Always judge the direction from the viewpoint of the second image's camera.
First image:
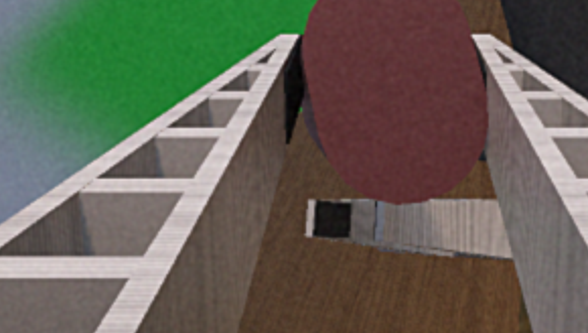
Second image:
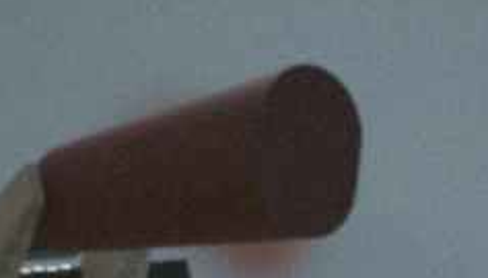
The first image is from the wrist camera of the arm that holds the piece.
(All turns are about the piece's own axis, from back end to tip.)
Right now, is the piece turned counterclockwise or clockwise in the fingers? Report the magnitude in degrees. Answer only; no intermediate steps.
clockwise, 13 degrees
